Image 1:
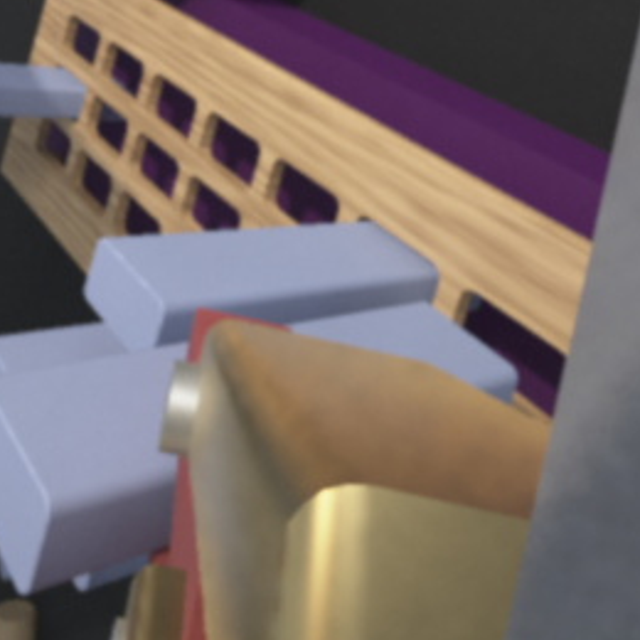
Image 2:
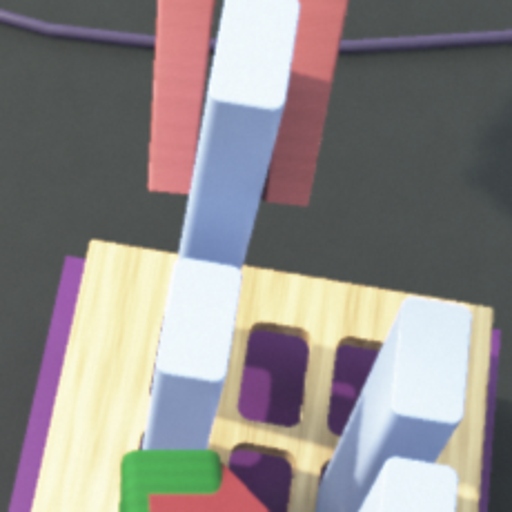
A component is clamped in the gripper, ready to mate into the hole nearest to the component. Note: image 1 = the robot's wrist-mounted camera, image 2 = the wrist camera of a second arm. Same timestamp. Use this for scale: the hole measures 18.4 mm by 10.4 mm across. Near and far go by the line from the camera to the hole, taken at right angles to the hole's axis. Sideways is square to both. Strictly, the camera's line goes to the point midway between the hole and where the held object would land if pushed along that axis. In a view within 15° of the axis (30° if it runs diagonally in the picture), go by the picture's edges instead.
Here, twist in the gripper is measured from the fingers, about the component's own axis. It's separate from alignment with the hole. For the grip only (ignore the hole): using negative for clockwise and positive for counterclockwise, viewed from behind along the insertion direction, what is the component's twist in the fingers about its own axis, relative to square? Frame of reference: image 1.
-5°
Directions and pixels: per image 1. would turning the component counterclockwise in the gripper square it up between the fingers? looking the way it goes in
yes
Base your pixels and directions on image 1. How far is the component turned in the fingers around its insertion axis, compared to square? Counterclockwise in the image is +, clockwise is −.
-5°
